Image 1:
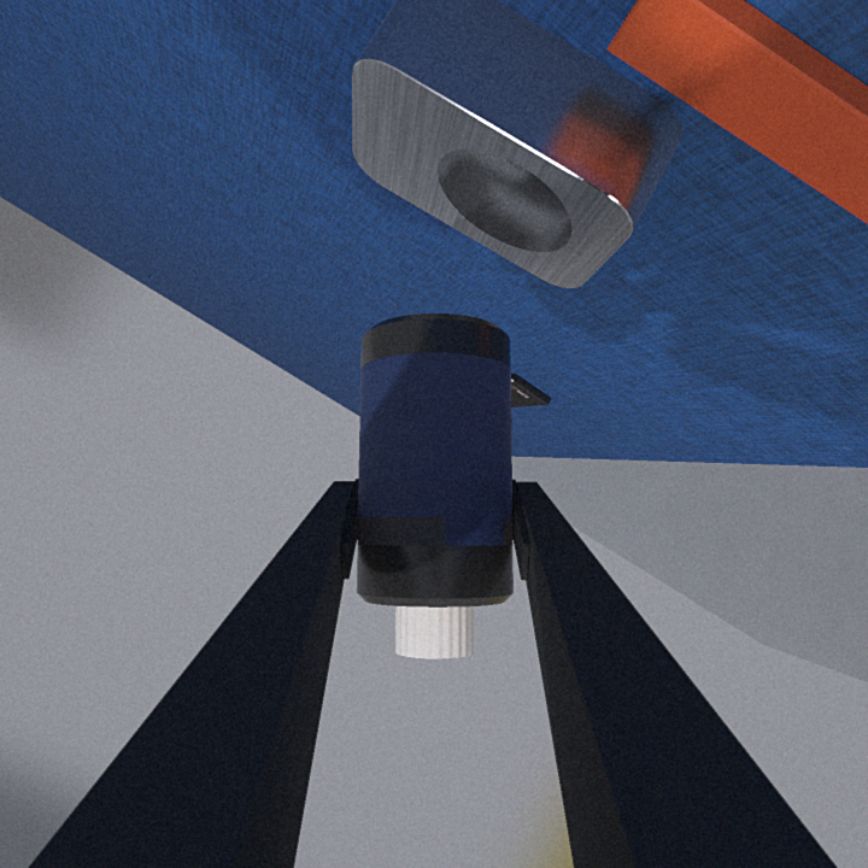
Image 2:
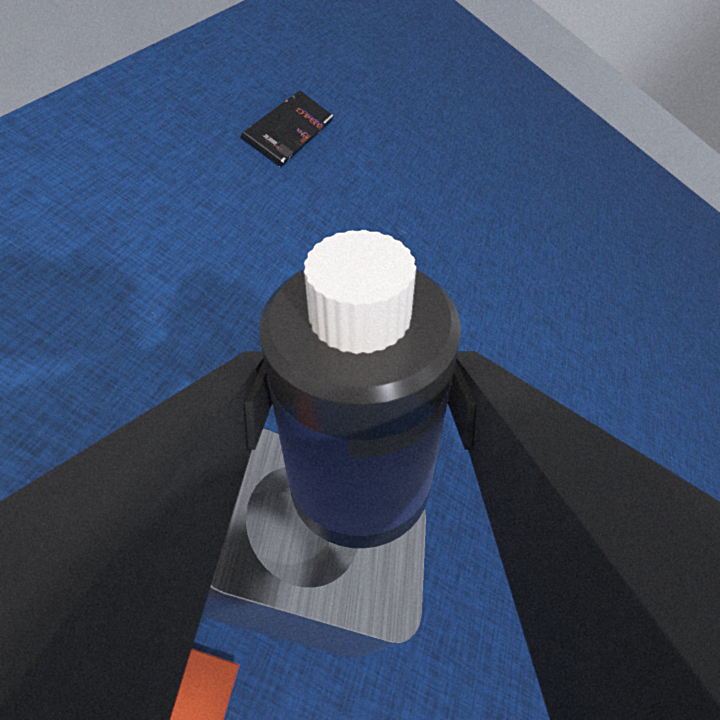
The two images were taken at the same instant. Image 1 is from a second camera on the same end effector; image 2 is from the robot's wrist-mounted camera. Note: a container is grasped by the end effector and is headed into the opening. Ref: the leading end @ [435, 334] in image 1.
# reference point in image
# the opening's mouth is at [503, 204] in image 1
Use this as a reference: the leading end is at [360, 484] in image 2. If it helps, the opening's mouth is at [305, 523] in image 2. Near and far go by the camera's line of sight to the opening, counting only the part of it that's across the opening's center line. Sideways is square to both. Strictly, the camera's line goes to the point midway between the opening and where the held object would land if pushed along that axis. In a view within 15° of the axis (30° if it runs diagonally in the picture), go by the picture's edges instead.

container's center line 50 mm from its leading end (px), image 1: [435, 531]
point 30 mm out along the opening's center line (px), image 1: [450, 295]
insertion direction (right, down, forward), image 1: [0.48, -0.86, 0.17]
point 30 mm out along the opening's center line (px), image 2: [347, 489]
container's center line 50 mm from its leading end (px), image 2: [360, 370]
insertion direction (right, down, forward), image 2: [-0.48, 0.53, 0.70]
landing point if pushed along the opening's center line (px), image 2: [297, 534]
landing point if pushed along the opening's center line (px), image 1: [513, 200]

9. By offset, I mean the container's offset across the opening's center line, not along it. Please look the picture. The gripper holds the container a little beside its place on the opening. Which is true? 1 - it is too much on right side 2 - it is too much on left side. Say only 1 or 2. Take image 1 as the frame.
1

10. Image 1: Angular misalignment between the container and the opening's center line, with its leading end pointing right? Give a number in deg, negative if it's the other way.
-28.7

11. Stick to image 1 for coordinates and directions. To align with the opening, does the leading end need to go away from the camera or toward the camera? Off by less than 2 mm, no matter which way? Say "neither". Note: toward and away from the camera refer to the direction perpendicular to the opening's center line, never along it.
away

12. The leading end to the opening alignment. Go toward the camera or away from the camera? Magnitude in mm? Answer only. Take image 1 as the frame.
away, 4.5 mm
